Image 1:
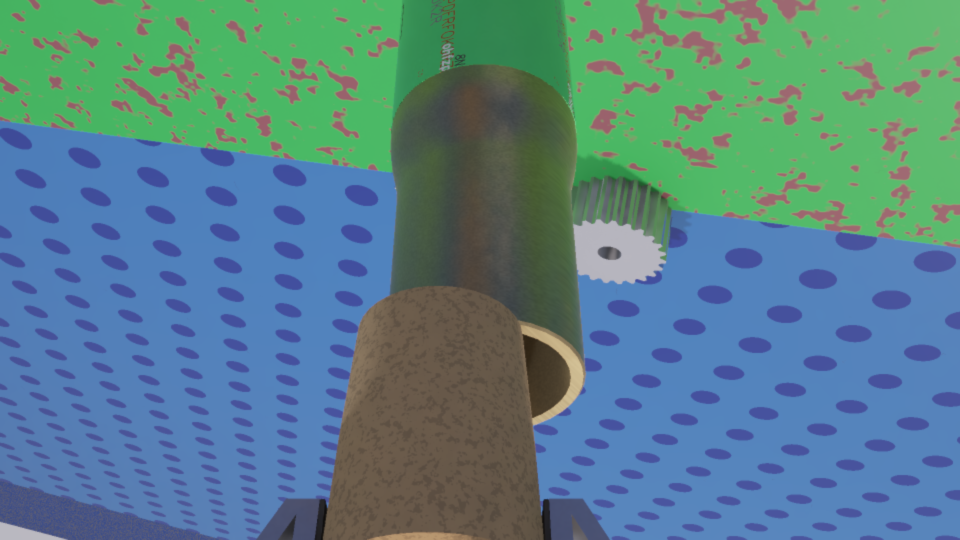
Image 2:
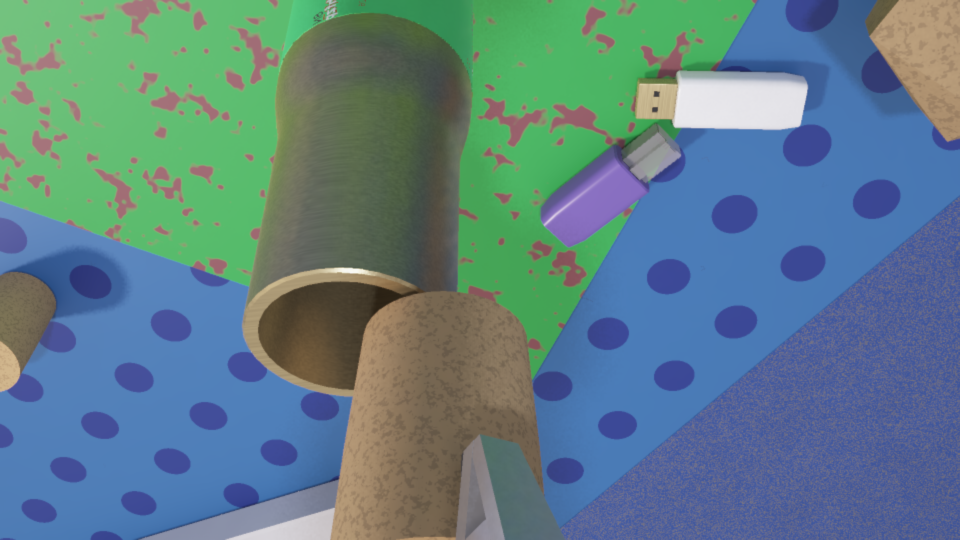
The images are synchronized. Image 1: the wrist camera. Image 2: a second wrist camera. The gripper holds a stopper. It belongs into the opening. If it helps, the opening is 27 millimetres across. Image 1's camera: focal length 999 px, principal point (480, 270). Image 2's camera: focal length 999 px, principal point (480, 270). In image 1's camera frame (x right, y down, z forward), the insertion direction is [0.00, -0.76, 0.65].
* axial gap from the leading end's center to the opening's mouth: 1.0 mm
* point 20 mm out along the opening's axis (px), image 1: (485, 496)
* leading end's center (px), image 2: (445, 342)
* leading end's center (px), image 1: (440, 338)
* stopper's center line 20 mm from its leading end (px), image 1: (436, 458)
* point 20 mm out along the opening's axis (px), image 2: (337, 458)
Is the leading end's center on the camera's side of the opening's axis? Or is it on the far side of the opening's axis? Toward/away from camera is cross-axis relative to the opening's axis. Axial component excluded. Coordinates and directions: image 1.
camera's side
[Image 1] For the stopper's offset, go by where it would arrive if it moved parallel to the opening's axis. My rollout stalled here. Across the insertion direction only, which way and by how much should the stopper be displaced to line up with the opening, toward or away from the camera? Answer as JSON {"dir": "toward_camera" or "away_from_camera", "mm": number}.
{"dir": "away_from_camera", "mm": 12.5}
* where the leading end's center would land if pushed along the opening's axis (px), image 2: (445, 337)
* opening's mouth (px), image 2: (349, 339)
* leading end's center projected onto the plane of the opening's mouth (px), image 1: (440, 332)
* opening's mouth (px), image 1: (484, 381)
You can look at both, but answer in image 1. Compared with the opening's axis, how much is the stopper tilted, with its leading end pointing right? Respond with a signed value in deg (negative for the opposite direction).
0
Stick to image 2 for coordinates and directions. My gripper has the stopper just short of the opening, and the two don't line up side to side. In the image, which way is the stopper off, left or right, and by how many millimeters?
Right, 14.1 mm
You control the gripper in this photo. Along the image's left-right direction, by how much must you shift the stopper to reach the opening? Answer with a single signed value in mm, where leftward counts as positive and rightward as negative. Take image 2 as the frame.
+14.1 mm
